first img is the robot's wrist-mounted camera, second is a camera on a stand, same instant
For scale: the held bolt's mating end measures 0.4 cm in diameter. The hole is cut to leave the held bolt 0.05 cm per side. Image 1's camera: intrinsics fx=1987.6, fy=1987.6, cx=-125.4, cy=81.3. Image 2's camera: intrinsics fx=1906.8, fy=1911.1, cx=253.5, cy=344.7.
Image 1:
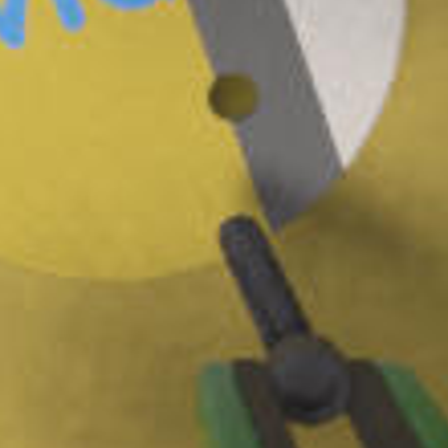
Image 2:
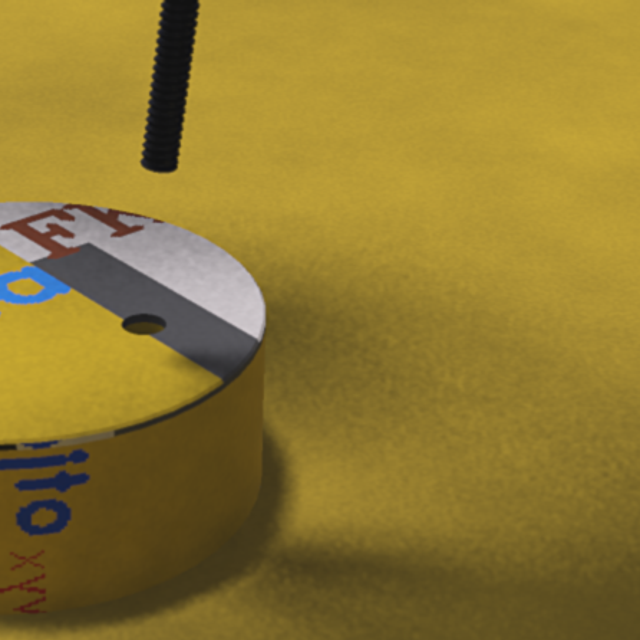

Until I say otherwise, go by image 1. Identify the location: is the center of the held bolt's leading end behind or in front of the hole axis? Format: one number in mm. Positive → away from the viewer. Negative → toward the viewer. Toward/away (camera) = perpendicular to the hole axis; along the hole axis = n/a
6
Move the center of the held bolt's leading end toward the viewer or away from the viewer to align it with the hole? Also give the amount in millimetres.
Toward, 6 mm
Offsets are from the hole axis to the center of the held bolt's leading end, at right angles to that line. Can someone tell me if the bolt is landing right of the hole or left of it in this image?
It's landing left of it.
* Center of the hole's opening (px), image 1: [233, 97]
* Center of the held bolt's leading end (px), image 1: [239, 234]
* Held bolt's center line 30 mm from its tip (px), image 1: [311, 387]
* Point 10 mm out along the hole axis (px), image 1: [237, 130]
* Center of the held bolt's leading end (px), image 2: [158, 166]
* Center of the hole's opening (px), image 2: [143, 324]
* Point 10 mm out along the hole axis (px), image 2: [143, 242]
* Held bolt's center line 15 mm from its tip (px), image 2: [177, 25]
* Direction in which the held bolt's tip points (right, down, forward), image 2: [-0.15, 0.89, 0.43]
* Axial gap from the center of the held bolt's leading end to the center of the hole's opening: 21 mm
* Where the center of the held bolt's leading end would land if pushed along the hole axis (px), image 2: [159, 348]
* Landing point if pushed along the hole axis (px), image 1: [230, 152]
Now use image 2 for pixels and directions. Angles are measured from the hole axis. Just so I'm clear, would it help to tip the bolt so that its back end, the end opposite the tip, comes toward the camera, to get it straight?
Yes
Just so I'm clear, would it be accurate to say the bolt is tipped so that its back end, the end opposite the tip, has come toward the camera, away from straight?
No
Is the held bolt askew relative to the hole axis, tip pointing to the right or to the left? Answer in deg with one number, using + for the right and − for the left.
-7
